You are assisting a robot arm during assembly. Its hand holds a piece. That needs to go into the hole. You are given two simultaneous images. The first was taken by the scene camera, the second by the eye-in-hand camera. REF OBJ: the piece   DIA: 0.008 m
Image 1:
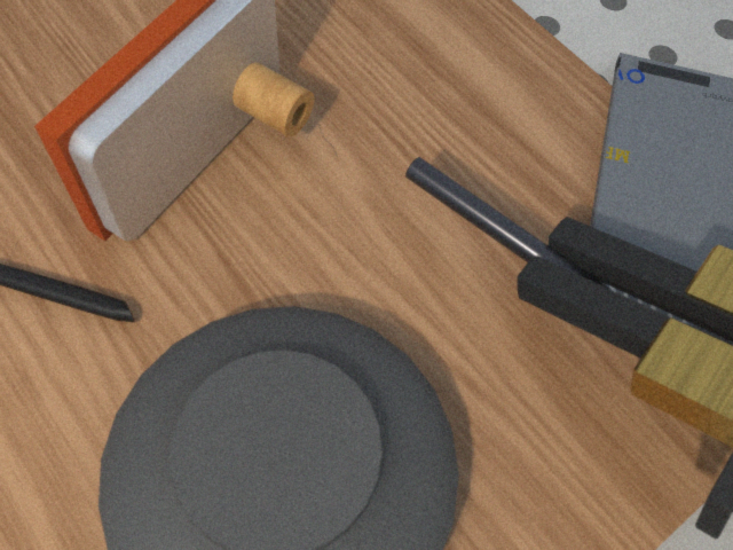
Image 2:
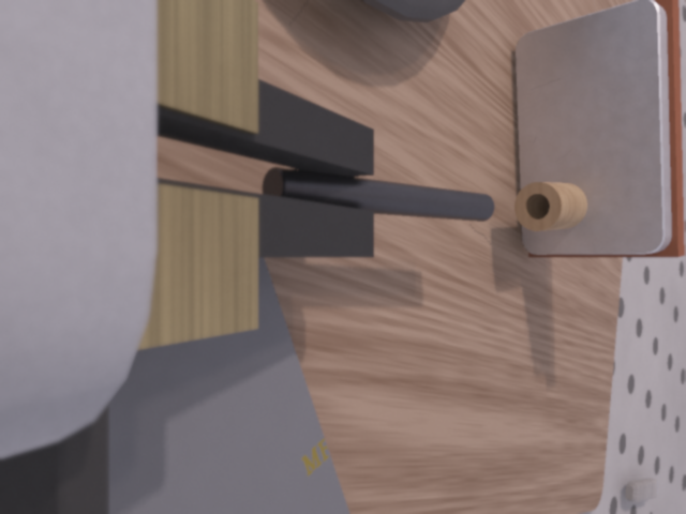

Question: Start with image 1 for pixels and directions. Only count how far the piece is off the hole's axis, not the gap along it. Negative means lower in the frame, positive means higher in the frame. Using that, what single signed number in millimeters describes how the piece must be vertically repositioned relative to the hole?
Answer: -3.1 mm
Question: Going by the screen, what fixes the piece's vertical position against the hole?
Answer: Bring it lower
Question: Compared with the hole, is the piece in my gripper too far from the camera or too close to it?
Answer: It's too close to the camera.
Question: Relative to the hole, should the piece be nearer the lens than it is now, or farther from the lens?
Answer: Farther
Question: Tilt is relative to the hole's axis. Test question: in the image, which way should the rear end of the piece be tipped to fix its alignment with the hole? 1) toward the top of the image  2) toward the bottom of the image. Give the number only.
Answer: 1
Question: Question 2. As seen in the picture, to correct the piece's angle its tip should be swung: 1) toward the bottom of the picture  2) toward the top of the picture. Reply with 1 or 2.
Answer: 1
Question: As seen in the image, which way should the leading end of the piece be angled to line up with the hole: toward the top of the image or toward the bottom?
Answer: bottom
